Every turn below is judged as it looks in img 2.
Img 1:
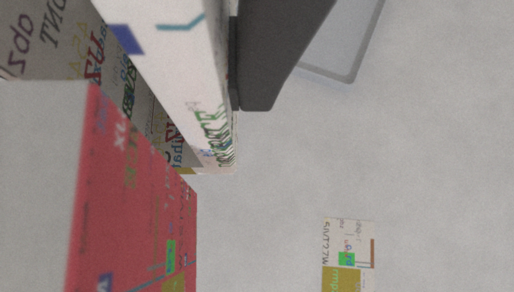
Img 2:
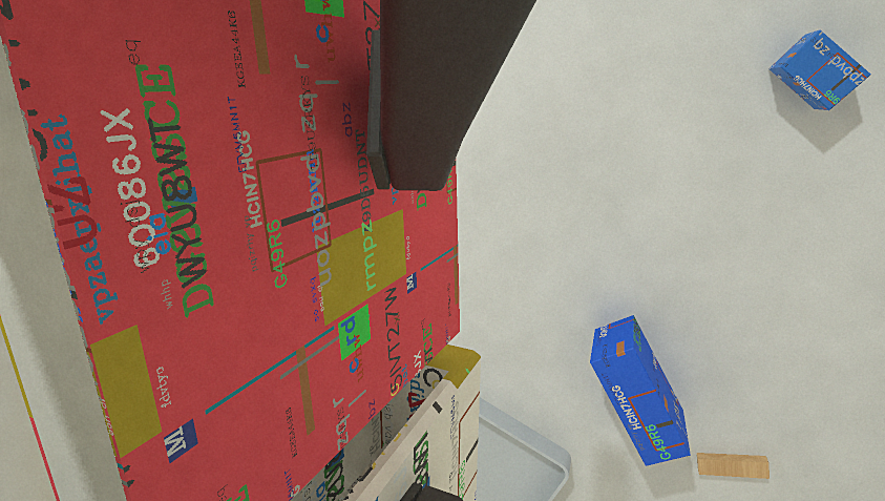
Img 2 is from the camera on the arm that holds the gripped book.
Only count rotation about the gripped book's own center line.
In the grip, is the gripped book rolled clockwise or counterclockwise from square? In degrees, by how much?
28° clockwise
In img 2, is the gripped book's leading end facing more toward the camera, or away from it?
away
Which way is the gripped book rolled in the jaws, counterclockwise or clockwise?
clockwise
